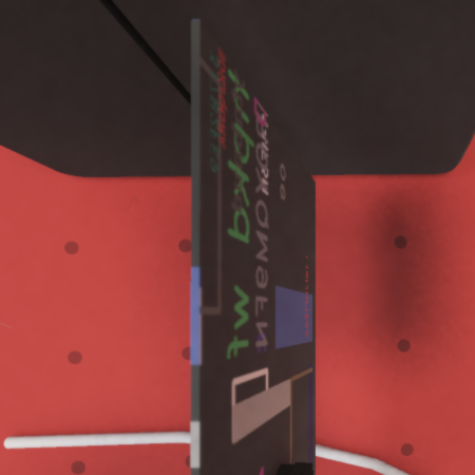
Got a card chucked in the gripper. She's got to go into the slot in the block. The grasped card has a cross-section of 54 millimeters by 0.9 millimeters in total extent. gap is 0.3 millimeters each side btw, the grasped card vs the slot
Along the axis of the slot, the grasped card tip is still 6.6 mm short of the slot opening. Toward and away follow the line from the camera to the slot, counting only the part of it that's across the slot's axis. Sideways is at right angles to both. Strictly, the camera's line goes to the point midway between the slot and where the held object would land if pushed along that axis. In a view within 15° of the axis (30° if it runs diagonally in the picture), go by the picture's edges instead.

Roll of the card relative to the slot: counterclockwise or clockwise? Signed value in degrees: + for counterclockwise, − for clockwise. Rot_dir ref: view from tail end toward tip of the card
5
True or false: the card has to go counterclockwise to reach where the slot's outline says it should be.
False.
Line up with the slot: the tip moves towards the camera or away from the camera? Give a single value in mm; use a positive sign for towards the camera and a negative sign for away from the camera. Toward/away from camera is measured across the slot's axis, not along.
-8.5
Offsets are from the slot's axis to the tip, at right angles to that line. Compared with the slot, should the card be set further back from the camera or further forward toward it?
Further back
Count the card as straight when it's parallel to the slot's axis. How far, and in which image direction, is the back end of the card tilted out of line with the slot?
2° to the left
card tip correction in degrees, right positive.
-2
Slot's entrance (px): [192, 102]
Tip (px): [276, 129]
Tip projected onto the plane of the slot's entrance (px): [275, 89]
